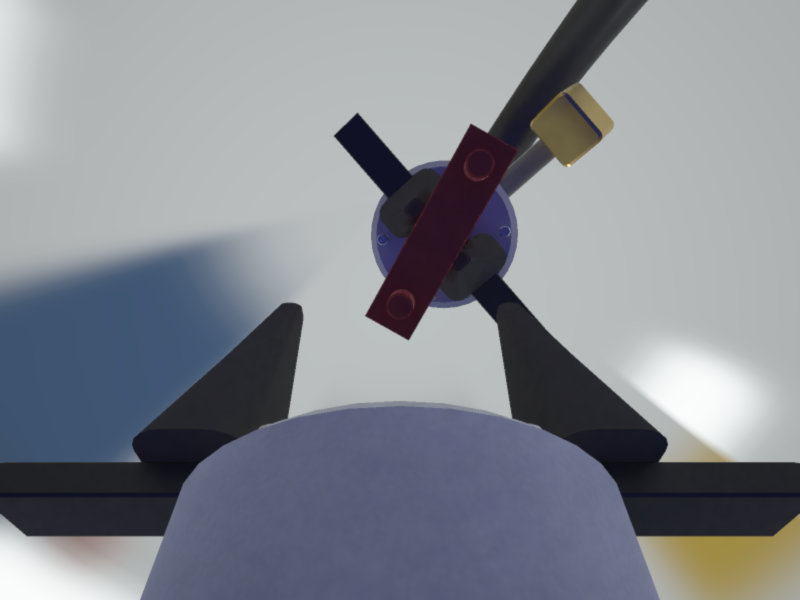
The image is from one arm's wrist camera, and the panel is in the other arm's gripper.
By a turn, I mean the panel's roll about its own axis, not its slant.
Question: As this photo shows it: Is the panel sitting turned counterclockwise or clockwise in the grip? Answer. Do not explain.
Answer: counterclockwise
